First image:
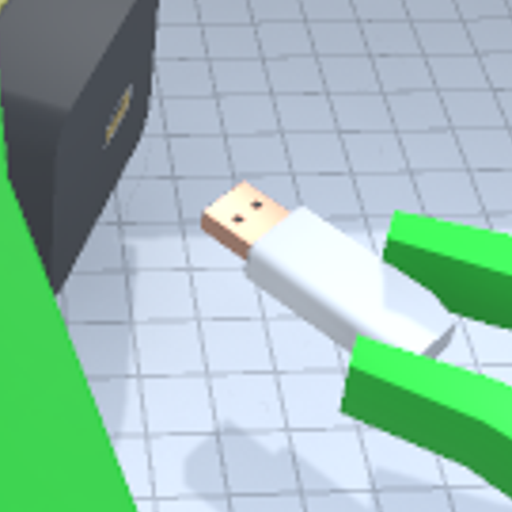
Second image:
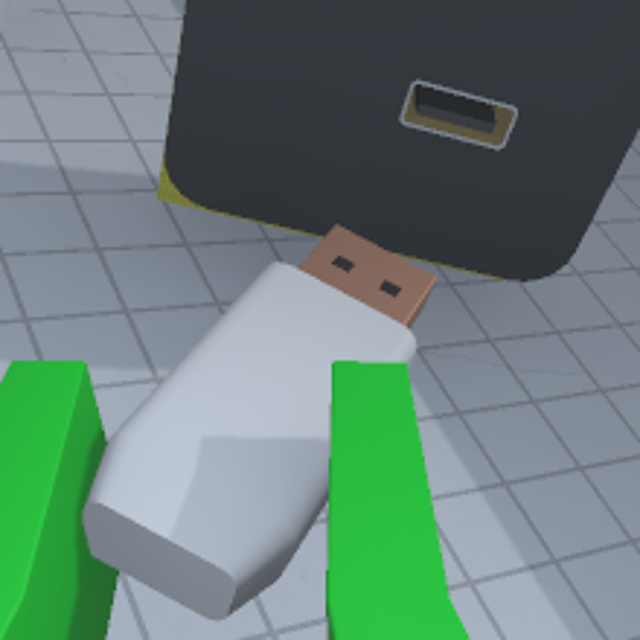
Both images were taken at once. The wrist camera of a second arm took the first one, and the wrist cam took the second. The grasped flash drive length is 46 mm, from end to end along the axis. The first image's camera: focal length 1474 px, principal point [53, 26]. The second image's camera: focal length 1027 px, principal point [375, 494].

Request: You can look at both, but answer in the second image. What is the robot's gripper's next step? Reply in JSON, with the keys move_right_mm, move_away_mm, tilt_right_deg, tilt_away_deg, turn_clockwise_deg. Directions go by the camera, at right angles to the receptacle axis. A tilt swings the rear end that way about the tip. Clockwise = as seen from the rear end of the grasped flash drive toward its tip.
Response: {"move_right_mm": 9.8, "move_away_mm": -3.1, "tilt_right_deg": 21, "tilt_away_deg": 8, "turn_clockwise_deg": -2}
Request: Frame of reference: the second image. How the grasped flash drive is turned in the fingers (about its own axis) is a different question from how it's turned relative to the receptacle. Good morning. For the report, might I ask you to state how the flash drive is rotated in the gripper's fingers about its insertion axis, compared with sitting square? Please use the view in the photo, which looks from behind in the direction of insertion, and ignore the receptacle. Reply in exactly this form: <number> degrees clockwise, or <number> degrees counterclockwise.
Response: 18 degrees clockwise
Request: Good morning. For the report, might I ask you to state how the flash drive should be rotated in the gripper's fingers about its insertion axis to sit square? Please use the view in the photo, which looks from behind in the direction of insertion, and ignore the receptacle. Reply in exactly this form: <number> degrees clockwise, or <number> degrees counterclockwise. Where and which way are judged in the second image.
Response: 18 degrees counterclockwise
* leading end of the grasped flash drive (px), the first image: [221, 204]
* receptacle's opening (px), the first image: [118, 115]
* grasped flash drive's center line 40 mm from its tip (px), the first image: [403, 331]
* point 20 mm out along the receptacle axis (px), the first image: [219, 145]
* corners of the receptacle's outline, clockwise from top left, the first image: [129, 85], [128, 104], [105, 145], [107, 126]
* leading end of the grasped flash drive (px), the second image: [380, 266]
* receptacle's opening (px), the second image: [459, 115]
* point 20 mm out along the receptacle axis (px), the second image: [471, 213]
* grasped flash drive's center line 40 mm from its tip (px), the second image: [195, 511]
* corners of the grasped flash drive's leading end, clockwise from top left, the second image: [336, 222], [438, 276], [423, 309], [324, 256]
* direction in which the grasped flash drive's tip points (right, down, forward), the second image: [0.37, -0.63, 0.68]
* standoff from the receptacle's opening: 24 mm
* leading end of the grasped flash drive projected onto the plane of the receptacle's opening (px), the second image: [378, 147]
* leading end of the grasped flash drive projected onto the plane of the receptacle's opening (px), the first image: [101, 167]
